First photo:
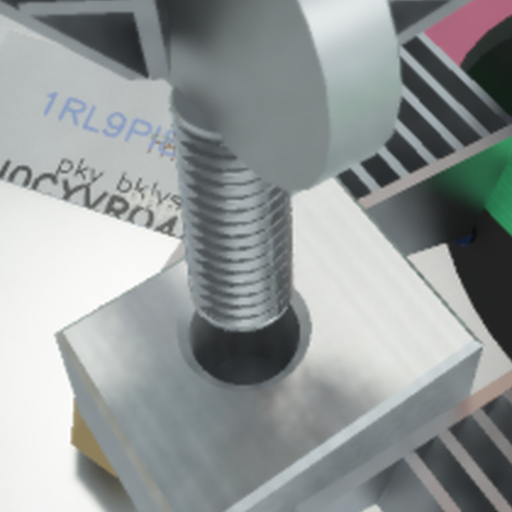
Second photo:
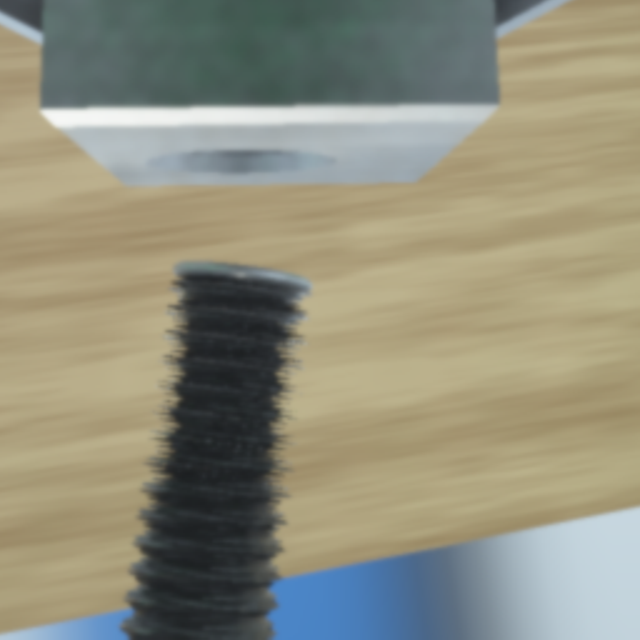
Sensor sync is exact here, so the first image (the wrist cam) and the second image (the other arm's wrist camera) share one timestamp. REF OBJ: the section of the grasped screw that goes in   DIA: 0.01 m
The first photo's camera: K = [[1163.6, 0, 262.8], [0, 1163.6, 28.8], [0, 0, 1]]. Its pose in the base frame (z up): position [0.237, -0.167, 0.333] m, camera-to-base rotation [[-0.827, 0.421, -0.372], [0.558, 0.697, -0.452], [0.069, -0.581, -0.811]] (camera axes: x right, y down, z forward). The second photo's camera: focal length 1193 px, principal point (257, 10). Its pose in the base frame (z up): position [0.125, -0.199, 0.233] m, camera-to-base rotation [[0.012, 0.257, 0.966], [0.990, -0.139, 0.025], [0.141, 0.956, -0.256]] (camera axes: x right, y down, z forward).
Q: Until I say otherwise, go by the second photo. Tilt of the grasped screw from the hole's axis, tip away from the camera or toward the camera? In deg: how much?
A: away, 4°
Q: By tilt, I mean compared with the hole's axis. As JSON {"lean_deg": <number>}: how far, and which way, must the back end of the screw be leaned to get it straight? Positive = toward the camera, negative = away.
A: {"lean_deg": -4}
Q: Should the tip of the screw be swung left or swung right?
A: It should be swung left.
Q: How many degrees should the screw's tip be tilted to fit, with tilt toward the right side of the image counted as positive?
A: -8°
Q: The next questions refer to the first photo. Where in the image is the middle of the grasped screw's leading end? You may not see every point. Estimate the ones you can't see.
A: (241, 290)
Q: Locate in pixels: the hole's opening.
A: (244, 327)
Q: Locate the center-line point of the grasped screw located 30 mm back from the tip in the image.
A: (226, 50)
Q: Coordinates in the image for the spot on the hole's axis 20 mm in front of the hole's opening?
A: (237, 218)
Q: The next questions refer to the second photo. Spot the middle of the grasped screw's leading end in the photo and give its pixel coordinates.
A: (242, 272)
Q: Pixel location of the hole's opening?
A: (241, 162)
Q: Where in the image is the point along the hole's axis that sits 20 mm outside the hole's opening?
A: (243, 467)
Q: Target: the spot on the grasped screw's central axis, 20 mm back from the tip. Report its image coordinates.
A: (202, 592)
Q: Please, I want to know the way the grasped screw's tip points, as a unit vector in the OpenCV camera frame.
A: [0.12, -0.94, 0.31]
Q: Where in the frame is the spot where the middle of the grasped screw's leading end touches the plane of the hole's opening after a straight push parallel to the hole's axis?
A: (242, 162)
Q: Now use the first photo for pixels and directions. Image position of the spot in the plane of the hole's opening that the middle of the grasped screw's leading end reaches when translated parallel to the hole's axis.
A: (244, 327)
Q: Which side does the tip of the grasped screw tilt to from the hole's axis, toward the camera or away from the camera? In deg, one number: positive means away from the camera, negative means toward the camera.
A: -9
